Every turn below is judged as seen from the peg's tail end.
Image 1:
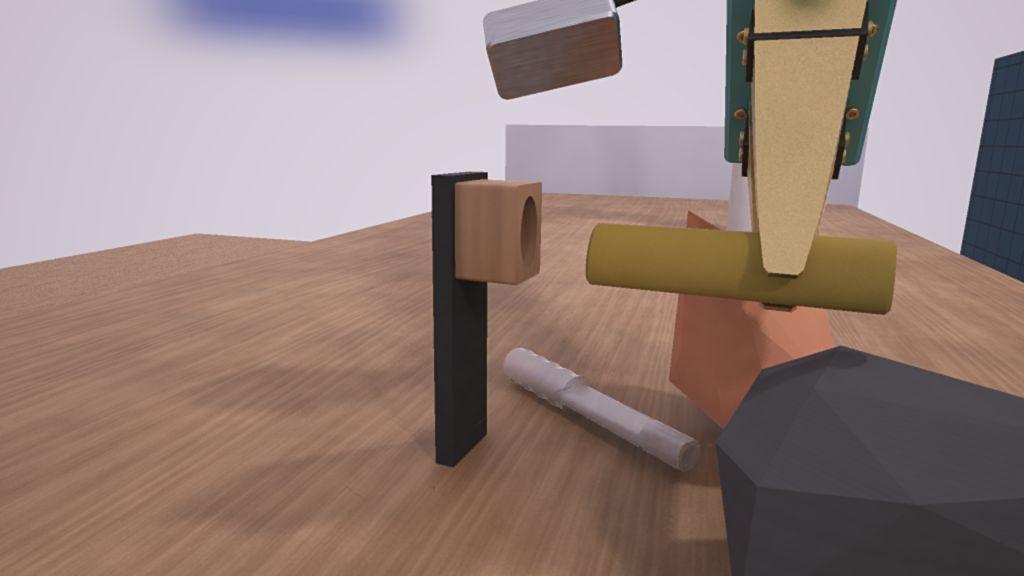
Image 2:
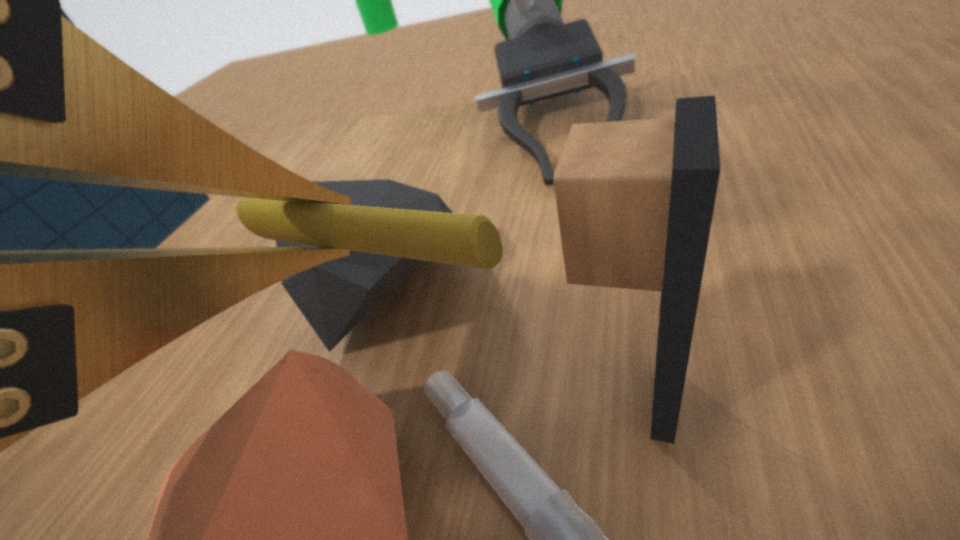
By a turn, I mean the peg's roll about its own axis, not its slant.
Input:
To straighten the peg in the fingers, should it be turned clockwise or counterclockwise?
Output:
clockwise
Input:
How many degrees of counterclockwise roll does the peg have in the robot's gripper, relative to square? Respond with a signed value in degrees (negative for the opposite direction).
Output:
25
